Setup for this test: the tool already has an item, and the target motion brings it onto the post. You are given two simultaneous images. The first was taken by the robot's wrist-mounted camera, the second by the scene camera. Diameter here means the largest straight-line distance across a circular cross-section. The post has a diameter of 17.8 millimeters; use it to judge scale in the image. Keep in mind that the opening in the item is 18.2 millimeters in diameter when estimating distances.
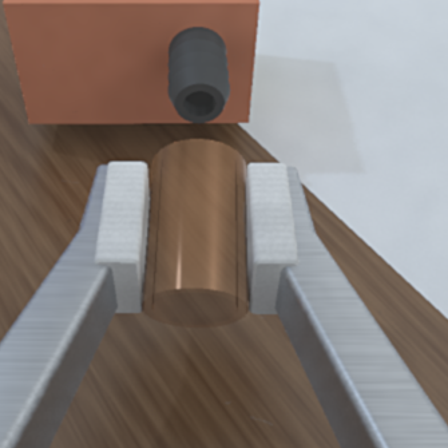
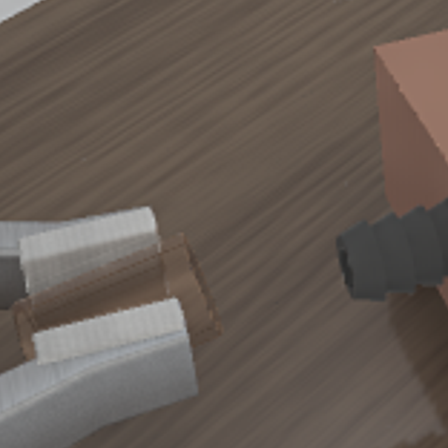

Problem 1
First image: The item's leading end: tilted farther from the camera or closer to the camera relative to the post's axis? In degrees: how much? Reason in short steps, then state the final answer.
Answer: If it were straight, the item would be seen about 43° from end-on
It's seen about 56° from end-on
Its back end leans 56 - 43 = 13° farther from the camera, so its leading end points closer to the camera
So: closer, 13 deg
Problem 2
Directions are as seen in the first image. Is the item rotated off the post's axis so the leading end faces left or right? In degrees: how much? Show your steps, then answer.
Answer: Leading end at (198, 166)
30 mm back along its center line: (195, 281)
If it were straight, that would be at (202, 265)
The difference has a component of 8.2 px left
At about 4.72 px/mm, that's 8.2 / 4.72 = 1.7 mm
Its back end leans asin(1.7 / 30) = 3° that way, so its leading end points right
So: right, 3 deg
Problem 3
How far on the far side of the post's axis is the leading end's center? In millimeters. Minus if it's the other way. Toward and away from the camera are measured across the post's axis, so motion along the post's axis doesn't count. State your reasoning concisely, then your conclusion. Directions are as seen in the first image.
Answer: The first image: leading end at (198, 166), post at (199, 104)
The second image: leading end at (202, 283), post at (346, 267)
Let g be the gap along the axis, d the offset away from the first image's camera, and s the offset to the right in the first image
s ≈ -0.9 mm
In the first image it looks 14.7 mm out along the axis: 0.62 g + 0.79 d = 14.7
In the second image it looks 29.3 mm out along the axis: 0.98 g + 0.11 d - 0.15 s = 29.3
Solving: g = 30.3 mm, d = -5.2 mm
So: -5.2
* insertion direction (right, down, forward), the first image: [-0.02, -0.71, 0.70]
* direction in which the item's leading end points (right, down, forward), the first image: [0.03, -0.85, 0.53]
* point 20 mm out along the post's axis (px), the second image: (254, 292)
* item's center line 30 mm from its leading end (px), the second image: (64, 341)
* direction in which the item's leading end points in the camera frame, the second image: [0.92, -0.38, 0.10]
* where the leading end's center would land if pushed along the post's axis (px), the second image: (342, 246)
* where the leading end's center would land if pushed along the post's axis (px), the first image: (195, 89)
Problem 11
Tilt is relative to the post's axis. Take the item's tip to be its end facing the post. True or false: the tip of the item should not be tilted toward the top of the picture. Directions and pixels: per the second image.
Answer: True
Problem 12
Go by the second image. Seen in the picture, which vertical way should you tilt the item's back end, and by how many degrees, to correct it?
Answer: Up, 8°
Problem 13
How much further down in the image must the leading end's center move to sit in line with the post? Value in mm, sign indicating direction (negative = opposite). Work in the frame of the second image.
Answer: 4.5
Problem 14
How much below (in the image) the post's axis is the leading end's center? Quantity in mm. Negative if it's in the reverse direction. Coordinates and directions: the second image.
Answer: -4.5
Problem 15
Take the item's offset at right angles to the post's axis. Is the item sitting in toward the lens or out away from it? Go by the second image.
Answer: in
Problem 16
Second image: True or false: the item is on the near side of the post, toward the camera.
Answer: True
